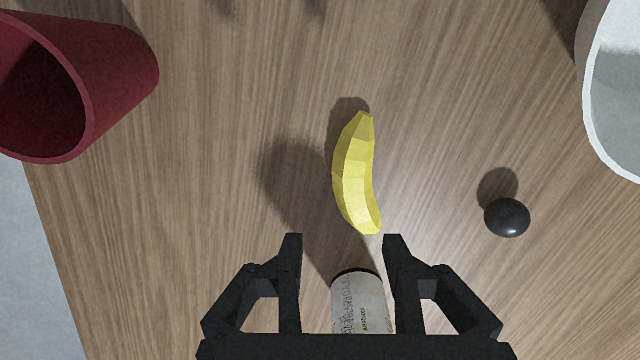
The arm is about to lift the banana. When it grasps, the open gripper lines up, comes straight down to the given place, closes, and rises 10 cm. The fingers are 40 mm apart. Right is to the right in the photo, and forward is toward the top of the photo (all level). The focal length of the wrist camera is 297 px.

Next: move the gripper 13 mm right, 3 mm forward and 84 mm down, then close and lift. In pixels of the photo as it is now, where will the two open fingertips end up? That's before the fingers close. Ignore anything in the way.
(326, 161) and (380, 162)

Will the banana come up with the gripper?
Yes

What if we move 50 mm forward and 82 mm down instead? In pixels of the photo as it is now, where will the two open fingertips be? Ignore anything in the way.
(308, 99) and (368, 99)

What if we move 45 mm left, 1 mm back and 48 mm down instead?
(237, 192) and (299, 192)

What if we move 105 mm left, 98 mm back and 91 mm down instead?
(199, 254) and (241, 254)

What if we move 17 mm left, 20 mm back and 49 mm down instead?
(282, 215) and (341, 215)

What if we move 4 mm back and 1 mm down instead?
(303, 247) and (381, 247)

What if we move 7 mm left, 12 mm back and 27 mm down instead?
(294, 226) and (360, 226)

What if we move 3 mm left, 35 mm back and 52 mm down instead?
(303, 229) and (360, 229)

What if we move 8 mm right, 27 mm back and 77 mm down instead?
(320, 201) and (372, 201)
